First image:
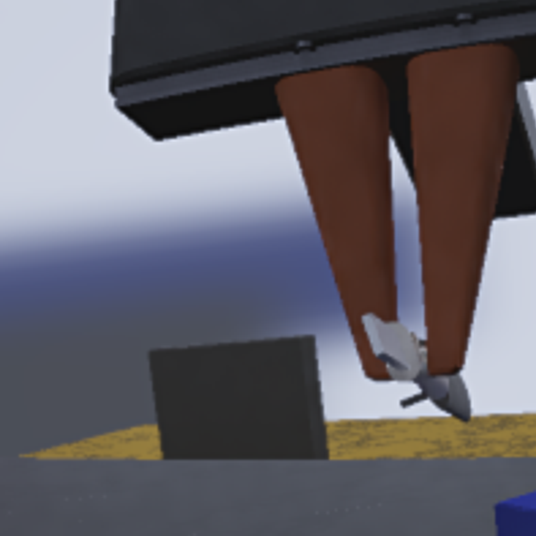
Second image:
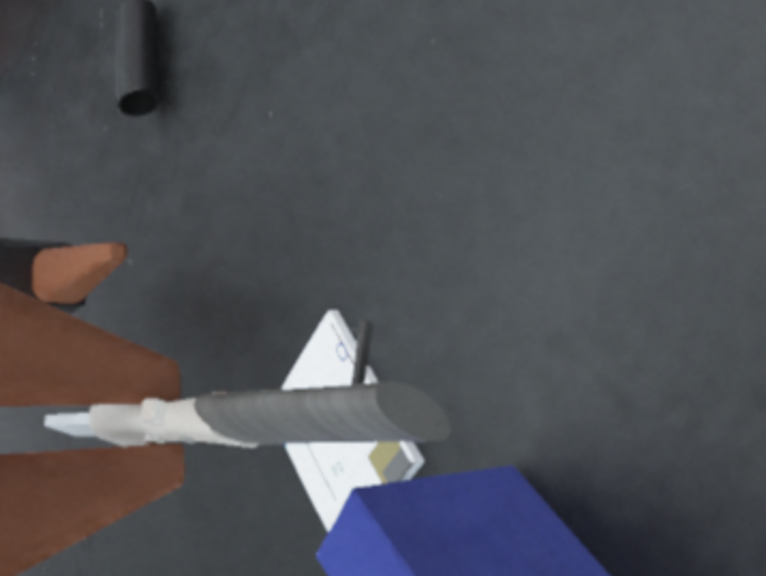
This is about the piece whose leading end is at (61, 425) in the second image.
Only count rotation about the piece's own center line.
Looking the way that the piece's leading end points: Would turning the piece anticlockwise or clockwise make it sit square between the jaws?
anticlockwise
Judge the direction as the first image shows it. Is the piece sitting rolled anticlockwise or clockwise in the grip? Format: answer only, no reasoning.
anticlockwise
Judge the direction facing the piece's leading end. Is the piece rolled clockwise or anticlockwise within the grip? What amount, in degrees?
anticlockwise, 17 degrees
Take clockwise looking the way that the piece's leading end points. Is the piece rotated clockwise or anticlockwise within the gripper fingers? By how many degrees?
clockwise, 17 degrees
